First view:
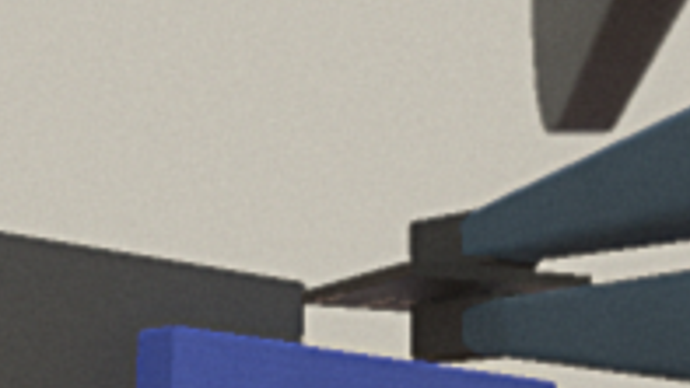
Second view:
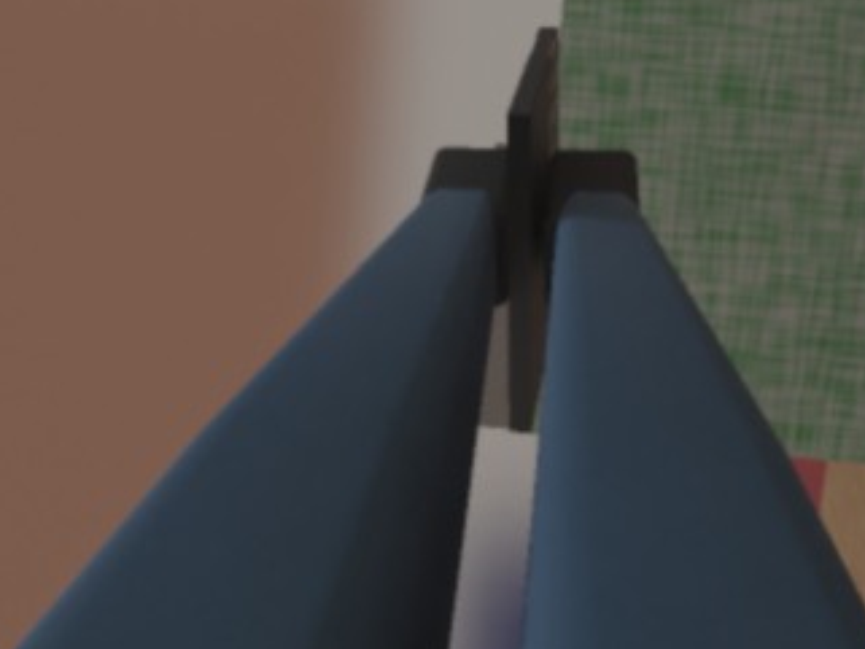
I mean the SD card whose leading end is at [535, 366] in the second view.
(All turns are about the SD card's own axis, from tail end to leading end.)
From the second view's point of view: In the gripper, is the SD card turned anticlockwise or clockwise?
Clockwise
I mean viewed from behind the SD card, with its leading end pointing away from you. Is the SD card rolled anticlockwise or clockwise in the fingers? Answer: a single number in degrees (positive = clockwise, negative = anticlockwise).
4.1
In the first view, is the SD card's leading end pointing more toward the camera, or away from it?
Toward
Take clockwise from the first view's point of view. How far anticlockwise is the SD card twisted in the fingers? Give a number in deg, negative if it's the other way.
4.1
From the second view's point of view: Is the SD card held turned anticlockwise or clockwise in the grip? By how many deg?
Clockwise, 4.1 degrees
